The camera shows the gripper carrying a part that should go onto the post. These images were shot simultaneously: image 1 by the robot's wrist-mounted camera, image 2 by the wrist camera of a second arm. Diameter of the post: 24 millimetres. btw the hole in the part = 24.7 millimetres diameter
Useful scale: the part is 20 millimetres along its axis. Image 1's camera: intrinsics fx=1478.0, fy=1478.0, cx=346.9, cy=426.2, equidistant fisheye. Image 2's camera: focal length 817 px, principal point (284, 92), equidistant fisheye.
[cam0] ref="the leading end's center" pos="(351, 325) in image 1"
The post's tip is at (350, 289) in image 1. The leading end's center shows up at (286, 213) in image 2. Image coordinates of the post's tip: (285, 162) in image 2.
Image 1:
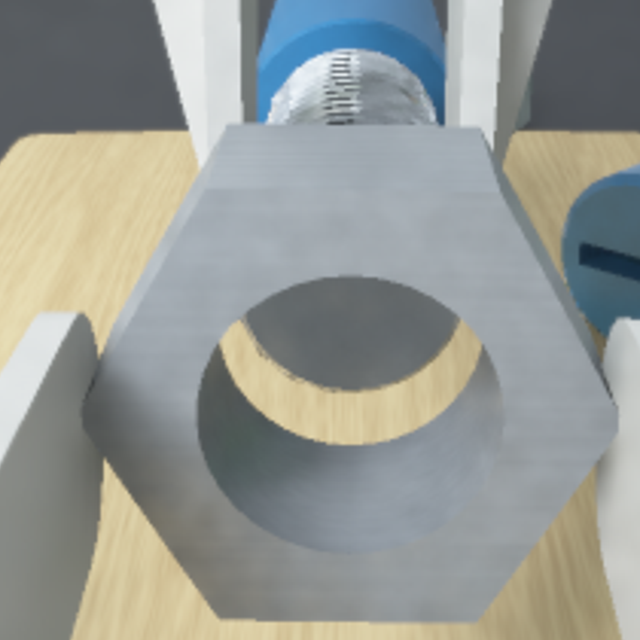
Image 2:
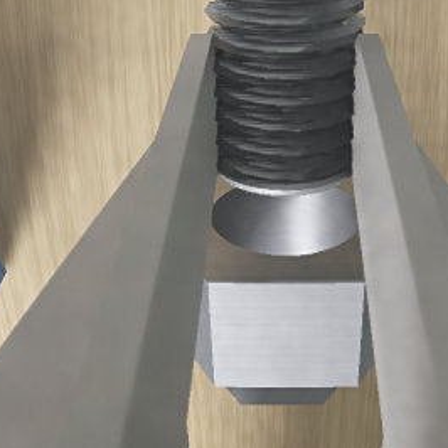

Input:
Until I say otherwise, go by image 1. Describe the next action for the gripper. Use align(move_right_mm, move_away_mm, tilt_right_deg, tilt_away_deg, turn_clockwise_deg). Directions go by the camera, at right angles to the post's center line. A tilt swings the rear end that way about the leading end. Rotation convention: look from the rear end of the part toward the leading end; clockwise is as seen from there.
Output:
align(-0.1, -0.1, 0, 0, 0)
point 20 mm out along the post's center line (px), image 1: (349, 371)
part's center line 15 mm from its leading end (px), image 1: (350, 392)
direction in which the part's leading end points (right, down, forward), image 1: [0.01, -0.44, 0.90]
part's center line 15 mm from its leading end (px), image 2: (286, 288)
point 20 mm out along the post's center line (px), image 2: (285, 268)
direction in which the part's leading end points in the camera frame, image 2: [0.00, -0.93, -0.37]
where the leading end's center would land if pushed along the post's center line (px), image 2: (286, 162)
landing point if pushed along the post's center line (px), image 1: (351, 290)
